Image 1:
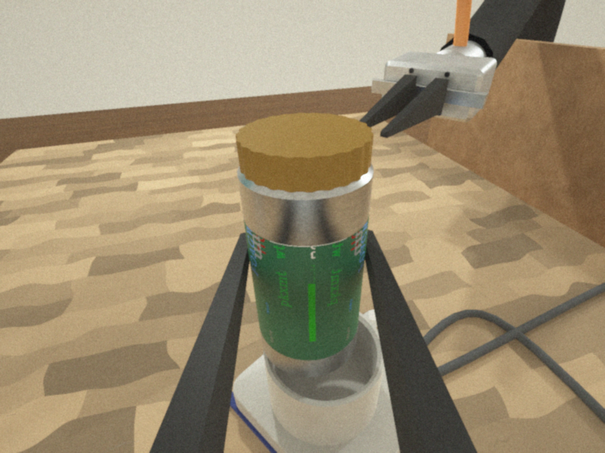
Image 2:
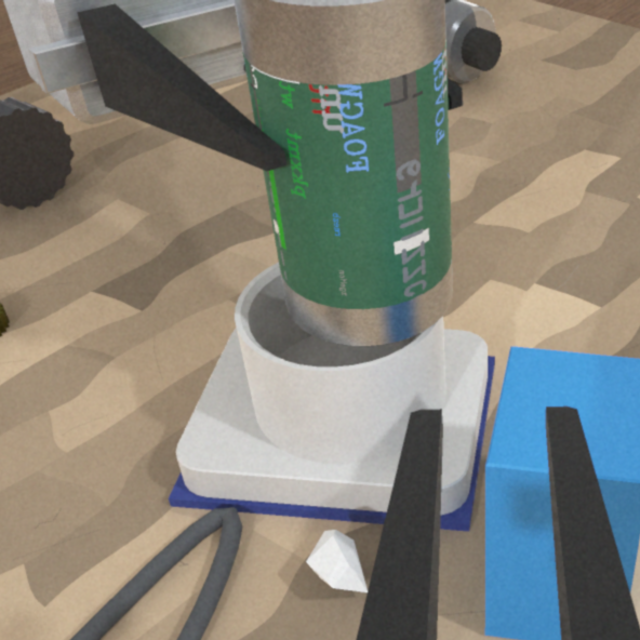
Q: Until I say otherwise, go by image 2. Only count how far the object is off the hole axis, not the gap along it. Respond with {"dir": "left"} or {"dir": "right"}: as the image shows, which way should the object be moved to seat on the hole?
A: {"dir": "left"}

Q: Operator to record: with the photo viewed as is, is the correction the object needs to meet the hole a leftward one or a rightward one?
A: Leftward
